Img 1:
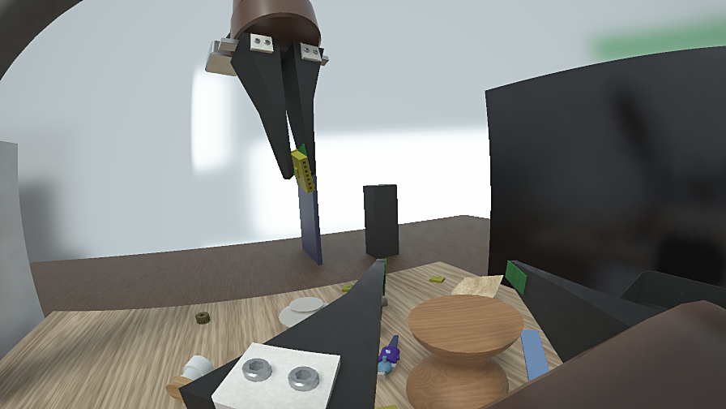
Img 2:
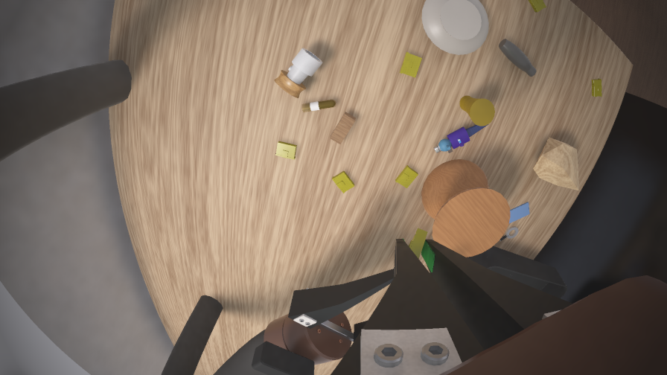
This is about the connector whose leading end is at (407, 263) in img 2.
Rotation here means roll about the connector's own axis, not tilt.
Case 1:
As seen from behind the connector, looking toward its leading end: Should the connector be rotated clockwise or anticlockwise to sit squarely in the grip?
anticlockwise
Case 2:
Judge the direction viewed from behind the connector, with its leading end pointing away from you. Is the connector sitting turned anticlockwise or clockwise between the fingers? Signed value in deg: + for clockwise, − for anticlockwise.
21.9
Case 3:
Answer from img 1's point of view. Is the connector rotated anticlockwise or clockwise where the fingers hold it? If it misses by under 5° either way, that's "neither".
anticlockwise
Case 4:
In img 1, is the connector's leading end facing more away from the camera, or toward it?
toward
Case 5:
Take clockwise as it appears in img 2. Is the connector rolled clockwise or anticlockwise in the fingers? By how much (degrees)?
clockwise, 21.9°
